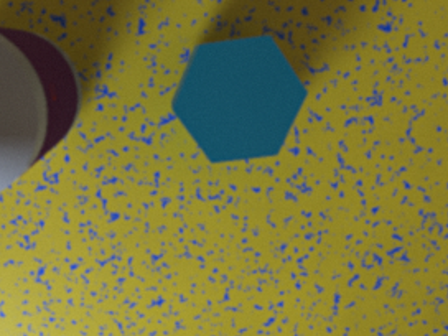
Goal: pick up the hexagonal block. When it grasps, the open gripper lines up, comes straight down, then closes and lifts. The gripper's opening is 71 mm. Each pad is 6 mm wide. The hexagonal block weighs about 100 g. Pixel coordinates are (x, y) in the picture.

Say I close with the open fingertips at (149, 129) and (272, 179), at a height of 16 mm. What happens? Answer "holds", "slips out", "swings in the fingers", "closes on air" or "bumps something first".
slips out
